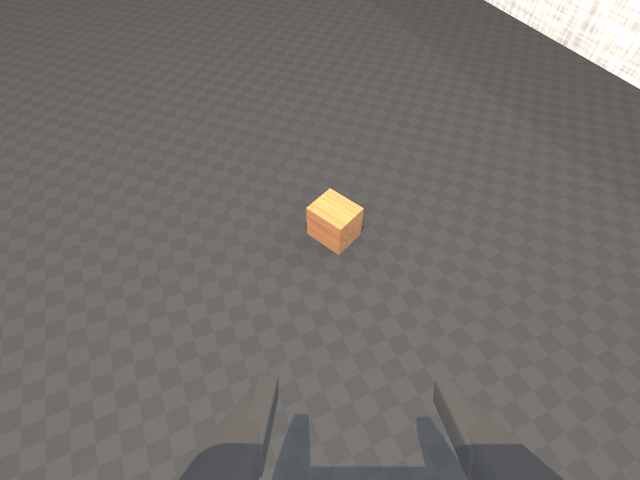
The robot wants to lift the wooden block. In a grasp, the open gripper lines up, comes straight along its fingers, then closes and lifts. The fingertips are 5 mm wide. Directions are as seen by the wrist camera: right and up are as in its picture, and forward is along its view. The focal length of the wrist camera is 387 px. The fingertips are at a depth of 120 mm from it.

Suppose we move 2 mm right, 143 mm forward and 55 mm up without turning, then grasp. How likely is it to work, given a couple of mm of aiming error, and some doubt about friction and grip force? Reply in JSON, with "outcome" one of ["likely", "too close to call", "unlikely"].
{"outcome": "likely"}

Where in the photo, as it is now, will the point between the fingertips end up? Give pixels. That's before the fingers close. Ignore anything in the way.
(339, 227)

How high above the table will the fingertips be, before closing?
5 mm

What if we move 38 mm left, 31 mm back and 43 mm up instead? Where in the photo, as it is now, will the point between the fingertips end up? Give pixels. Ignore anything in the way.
(201, 252)

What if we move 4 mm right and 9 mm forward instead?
(364, 379)
